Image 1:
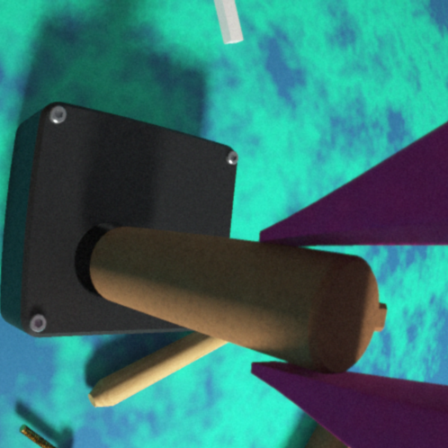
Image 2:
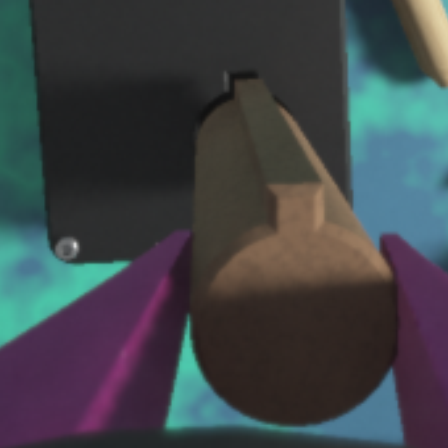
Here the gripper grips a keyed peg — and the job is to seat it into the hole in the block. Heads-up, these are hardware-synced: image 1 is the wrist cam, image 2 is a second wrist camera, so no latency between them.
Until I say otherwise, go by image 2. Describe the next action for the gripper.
Swing the keyed peg's back end 3 degrees left, pivoting on its leading end. Shift the keyed peg 1.2 mm left. Then guide it straight in.
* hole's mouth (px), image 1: [108, 259]
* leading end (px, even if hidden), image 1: [121, 264]
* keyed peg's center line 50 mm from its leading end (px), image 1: [218, 286]
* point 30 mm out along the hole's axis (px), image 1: [153, 263]
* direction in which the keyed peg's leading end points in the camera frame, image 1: [-0.75, -0.21, 0.63]
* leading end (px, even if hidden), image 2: [249, 148]
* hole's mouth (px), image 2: [244, 139]
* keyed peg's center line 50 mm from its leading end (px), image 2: [267, 215]
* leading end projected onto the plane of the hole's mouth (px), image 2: [248, 138]
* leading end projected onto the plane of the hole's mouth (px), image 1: [108, 263]
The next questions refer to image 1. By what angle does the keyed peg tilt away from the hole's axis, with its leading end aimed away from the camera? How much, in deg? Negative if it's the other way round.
-1
